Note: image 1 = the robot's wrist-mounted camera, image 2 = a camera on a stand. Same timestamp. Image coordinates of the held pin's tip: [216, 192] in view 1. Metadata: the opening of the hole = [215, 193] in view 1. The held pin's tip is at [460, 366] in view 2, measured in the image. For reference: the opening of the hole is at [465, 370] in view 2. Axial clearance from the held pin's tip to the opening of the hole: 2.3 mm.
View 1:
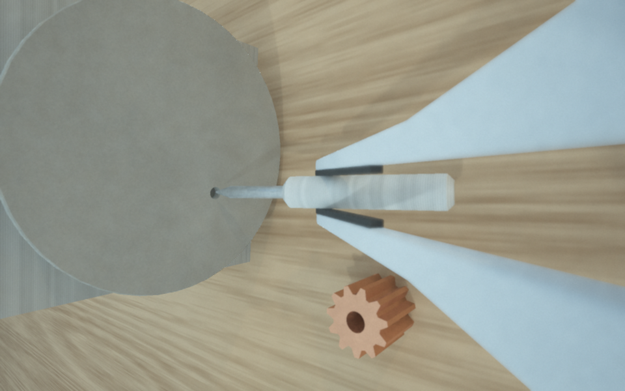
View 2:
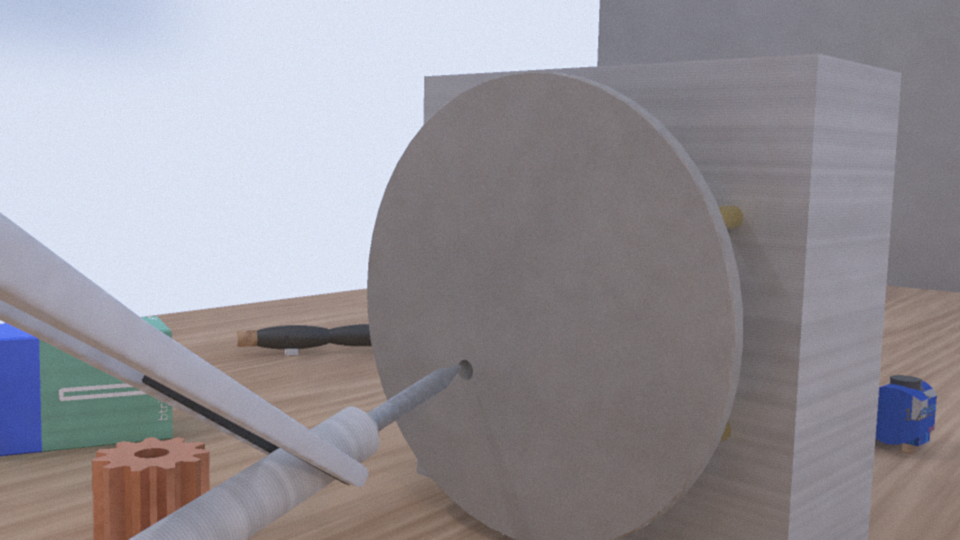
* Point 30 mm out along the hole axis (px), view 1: [267, 200]
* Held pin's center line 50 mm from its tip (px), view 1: [335, 192]
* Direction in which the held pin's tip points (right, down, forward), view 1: [-0.92, 0.01, 0.40]
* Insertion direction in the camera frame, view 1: [-0.78, -0.07, 0.63]
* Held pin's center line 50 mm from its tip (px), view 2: [300, 468]
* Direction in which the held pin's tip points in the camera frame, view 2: [0.61, -0.33, 0.72]
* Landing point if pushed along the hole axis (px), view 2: [467, 365]
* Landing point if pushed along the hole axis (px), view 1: [212, 191]
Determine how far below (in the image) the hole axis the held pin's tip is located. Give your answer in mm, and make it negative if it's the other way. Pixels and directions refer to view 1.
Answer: 0
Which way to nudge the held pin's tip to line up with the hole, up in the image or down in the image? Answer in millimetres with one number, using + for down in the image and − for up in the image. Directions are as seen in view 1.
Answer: 0
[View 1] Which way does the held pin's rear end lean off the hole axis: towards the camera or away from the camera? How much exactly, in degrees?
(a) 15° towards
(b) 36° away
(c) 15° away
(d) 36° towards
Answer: c
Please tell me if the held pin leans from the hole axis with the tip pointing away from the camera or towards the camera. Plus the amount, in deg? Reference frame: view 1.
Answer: Towards, 15°
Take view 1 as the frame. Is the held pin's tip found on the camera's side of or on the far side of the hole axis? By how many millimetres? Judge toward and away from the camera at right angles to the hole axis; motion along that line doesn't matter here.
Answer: Camera's side, 1 mm
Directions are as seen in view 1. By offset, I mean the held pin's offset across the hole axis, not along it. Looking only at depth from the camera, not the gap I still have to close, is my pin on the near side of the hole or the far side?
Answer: It's on the near side.
